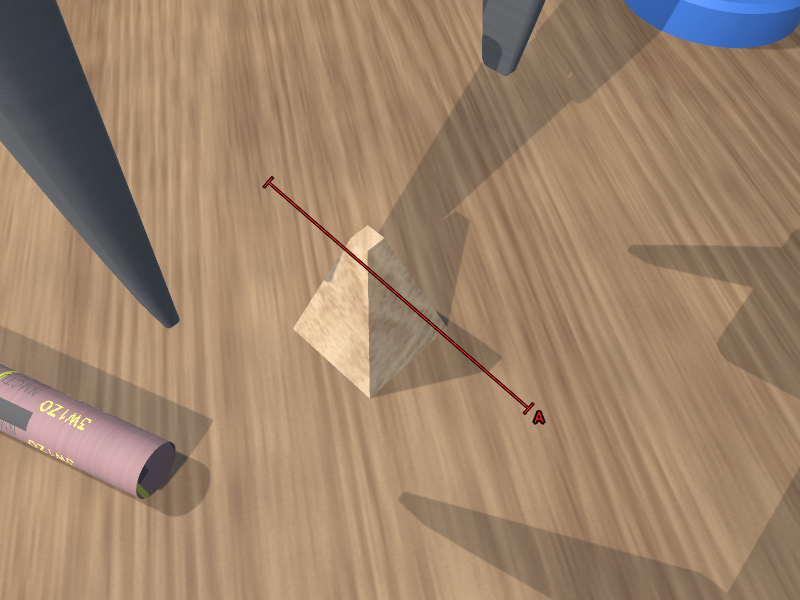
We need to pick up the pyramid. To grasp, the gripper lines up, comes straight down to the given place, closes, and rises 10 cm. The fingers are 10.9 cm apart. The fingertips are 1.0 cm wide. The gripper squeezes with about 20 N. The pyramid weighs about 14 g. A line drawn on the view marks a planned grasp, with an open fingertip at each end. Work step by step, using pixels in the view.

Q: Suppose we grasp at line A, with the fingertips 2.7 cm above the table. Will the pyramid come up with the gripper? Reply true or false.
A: Open fingertips: (268, 182) and (528, 408)
Way in: clear.
The fingers overlap it by 1.9 cm from their tips.
Width at the pads: 1.7 cm
Once gripped, the pads press on it about 20° from head-on.
Weight: about 14 g
Center of mass: (369, 304), 0.3 cm horizontally from the middle of where it's gripped
The pads can hold that.
Answer: true
